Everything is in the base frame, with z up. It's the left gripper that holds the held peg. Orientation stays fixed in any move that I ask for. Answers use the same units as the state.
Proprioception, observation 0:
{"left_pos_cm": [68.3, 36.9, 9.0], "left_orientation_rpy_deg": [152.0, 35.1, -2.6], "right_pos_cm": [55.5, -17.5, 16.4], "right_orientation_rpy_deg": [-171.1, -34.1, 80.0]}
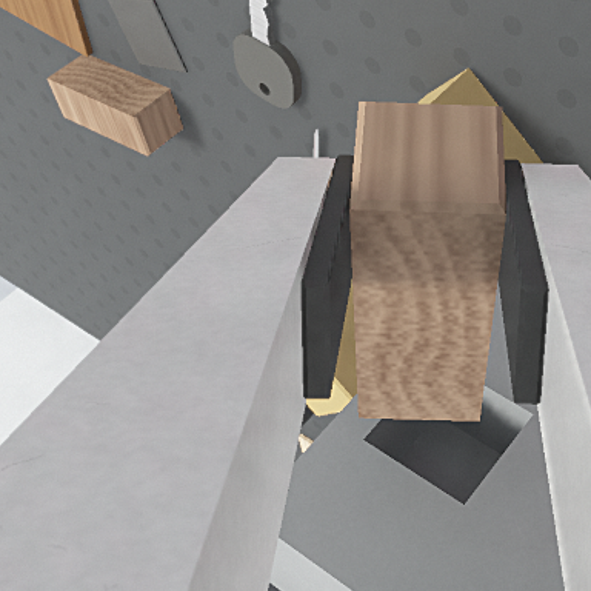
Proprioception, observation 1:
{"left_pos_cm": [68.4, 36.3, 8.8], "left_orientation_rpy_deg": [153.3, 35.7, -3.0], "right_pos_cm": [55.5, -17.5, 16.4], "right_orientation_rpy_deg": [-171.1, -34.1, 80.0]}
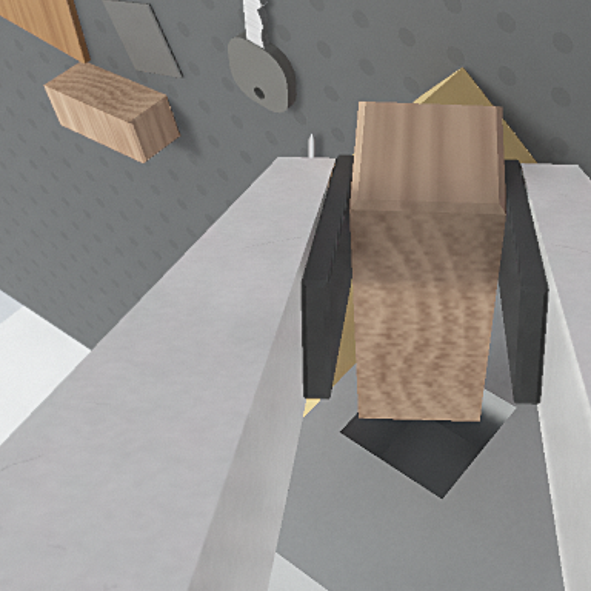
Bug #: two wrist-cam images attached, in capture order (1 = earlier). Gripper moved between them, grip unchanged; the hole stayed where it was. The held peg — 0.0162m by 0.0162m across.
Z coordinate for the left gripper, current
8.8
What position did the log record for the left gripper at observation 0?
[68.3, 36.9, 9.0]
